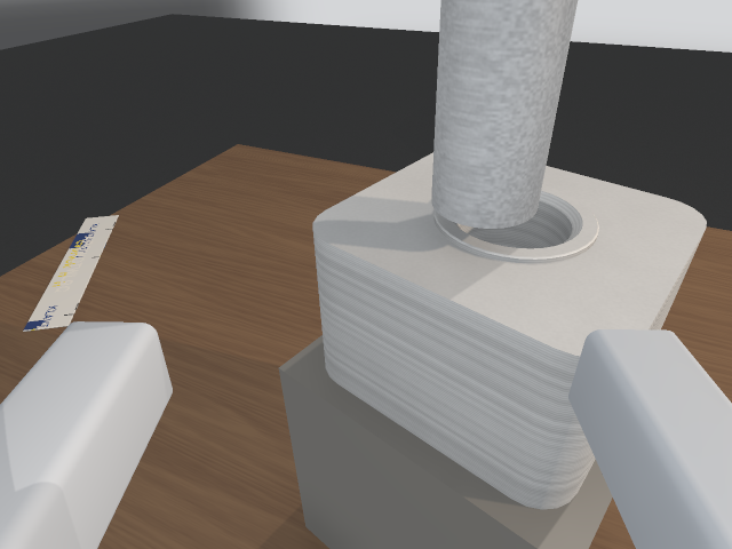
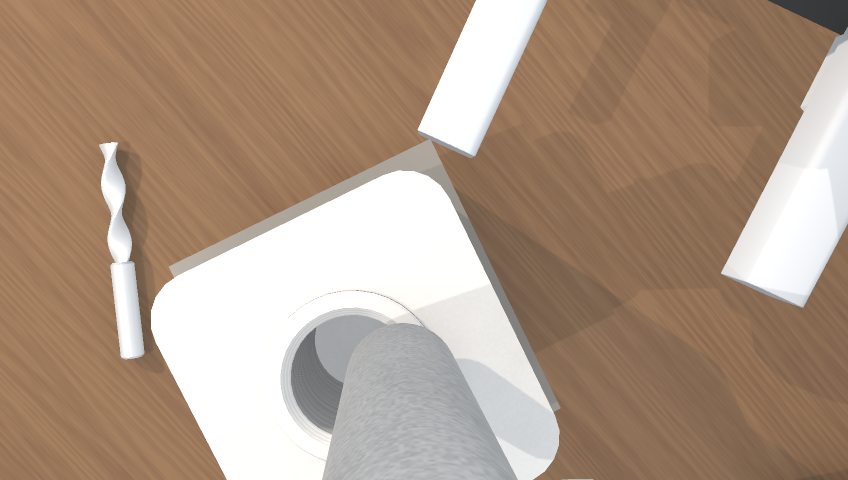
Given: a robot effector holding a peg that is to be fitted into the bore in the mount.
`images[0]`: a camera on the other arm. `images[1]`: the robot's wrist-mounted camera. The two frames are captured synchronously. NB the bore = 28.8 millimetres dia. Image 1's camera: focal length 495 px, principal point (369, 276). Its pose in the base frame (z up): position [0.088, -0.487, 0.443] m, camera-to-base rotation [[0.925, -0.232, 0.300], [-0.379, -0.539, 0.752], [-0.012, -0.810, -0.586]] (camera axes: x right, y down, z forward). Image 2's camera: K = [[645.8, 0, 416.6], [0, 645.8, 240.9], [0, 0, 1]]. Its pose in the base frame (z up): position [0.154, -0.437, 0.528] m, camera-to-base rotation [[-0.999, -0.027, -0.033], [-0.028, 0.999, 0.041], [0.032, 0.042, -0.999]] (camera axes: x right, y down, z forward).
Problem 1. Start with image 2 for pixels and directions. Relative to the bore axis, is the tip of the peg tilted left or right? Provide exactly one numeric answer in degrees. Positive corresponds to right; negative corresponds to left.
-1
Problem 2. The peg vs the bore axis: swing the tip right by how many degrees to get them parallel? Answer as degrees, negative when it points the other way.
+1
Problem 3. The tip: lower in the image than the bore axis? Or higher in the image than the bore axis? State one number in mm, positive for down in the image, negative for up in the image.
-1.7
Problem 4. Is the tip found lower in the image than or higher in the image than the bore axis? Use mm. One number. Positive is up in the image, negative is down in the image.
+1.7
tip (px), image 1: (483, 201)
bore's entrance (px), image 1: (514, 213)
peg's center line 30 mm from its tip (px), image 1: (499, 67)
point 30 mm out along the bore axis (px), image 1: (535, 91)
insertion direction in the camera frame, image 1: [0.01, 0.81, 0.59]
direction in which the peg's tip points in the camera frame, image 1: [0.03, 0.80, 0.60]
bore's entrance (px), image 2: (352, 379)
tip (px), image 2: (402, 378)
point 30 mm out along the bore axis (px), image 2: (341, 420)
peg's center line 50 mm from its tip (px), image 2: (413, 466)
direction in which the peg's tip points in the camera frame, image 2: [-0.06, -0.04, 1.00]
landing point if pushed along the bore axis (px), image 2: (401, 371)
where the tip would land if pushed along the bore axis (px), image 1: (480, 226)
